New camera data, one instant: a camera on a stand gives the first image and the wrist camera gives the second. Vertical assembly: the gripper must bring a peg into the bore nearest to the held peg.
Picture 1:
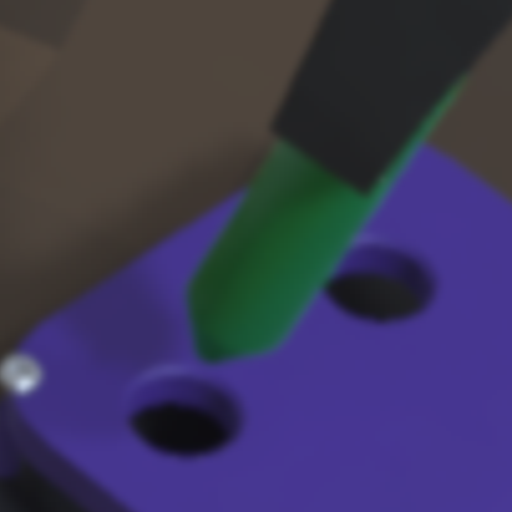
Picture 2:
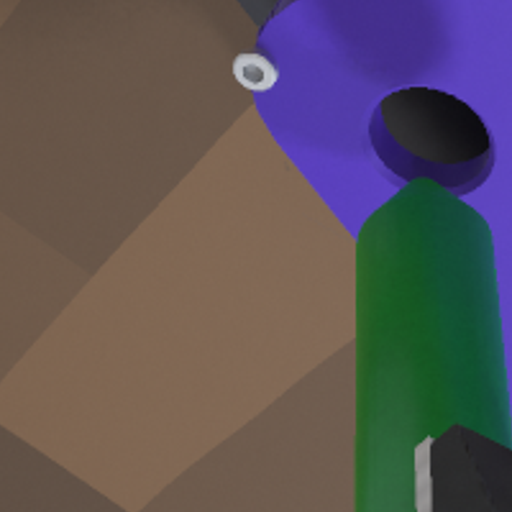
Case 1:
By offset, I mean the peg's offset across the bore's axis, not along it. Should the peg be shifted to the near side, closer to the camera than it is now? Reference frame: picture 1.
Yes
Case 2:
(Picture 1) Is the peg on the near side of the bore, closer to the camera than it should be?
No
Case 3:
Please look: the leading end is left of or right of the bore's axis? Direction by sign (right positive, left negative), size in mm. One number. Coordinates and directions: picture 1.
+1.6
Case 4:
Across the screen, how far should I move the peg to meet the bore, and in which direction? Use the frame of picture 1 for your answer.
1.6 mm to the left
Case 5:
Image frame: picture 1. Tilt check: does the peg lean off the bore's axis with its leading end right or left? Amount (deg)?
16 degrees left
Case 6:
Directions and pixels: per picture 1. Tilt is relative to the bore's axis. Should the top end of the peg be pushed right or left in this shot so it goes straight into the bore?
Left.
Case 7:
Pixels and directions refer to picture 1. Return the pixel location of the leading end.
(207, 354)
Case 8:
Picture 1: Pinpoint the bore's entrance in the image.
(182, 411)
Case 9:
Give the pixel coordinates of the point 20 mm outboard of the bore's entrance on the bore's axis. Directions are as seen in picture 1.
(204, 314)
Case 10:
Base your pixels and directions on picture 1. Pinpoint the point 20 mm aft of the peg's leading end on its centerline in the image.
(269, 261)
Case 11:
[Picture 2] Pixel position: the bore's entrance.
(427, 143)
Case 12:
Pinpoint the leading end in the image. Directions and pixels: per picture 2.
(422, 190)
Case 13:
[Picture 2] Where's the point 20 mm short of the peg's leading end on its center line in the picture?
(427, 309)
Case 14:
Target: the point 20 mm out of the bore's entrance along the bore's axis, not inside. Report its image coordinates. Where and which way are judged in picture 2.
(385, 241)
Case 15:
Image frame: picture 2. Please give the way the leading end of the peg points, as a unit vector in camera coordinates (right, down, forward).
[-0.02, -0.61, 0.79]
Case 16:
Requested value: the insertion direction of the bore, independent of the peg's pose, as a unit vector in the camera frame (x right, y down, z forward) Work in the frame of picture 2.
[0.26, -0.55, 0.79]
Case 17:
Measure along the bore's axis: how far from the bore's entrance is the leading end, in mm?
10.7 mm
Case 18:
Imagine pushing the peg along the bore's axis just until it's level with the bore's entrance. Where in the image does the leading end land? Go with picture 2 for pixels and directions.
(442, 139)
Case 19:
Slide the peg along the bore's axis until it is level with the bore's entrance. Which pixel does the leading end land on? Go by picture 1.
(195, 405)
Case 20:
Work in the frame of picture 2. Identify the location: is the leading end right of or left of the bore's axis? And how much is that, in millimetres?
1.7 mm right
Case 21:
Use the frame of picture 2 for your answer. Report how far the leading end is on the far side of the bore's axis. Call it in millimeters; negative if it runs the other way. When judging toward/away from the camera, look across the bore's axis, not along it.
-1.6
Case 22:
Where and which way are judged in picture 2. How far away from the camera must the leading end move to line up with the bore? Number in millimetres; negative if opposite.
+1.6
